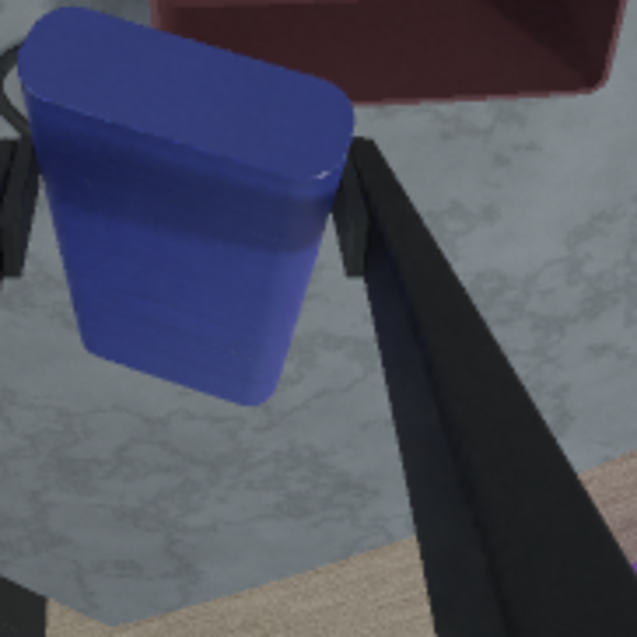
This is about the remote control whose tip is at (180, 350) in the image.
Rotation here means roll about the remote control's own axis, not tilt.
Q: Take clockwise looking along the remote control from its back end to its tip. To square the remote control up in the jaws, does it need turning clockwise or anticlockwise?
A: anticlockwise
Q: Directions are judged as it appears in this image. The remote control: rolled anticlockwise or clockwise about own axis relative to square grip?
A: clockwise
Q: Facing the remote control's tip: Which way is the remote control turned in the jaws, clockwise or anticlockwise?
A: anticlockwise
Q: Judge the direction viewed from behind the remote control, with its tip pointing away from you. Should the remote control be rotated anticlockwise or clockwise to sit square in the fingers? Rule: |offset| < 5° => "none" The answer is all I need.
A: anticlockwise
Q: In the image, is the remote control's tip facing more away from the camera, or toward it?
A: away
